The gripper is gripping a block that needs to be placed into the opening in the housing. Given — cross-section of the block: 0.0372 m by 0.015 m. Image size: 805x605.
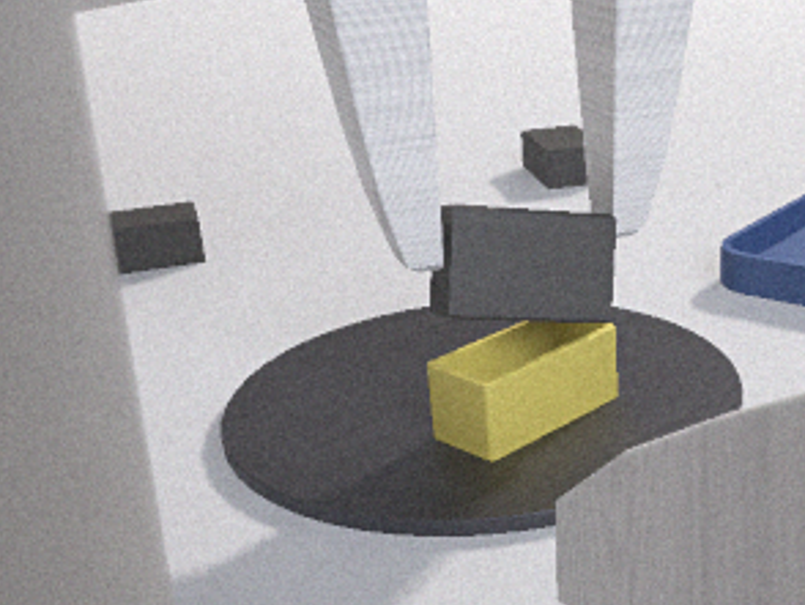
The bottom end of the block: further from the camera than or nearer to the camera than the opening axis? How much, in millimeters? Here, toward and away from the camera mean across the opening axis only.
Further, 0.3 mm
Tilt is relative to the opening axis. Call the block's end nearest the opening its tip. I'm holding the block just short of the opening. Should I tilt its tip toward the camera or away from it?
Away from the camera.
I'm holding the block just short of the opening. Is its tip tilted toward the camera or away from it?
Toward the camera.
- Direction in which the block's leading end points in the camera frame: [-0.05, 0.99, 0.09]
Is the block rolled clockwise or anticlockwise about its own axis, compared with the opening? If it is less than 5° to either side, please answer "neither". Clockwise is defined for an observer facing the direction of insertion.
Clockwise
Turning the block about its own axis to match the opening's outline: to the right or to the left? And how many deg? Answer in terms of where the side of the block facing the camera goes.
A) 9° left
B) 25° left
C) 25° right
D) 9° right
C
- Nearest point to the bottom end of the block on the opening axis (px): (522, 320)
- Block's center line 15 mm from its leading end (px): (523, 251)
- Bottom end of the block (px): (520, 319)
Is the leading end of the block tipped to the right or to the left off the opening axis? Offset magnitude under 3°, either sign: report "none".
Left
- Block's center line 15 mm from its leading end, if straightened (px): (516, 254)
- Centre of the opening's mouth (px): (523, 343)
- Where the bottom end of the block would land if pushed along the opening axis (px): (522, 342)
